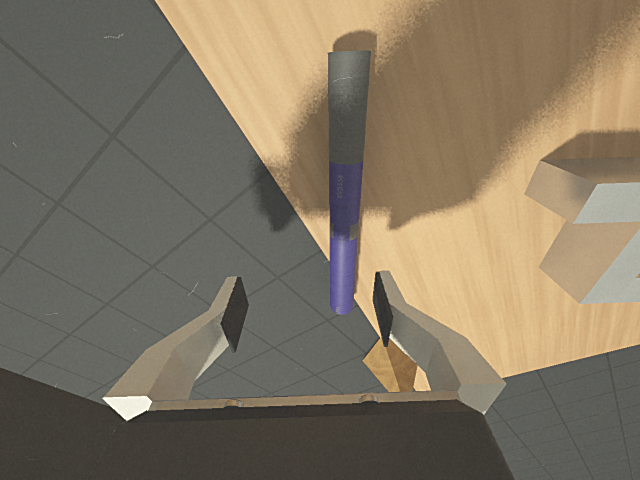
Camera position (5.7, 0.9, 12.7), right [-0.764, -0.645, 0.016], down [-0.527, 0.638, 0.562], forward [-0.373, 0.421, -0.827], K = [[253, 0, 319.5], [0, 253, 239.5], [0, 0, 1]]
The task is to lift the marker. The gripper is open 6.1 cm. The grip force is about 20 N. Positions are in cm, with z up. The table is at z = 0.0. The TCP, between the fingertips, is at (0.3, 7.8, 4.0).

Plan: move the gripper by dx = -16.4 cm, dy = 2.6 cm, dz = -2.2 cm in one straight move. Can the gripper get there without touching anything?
No.
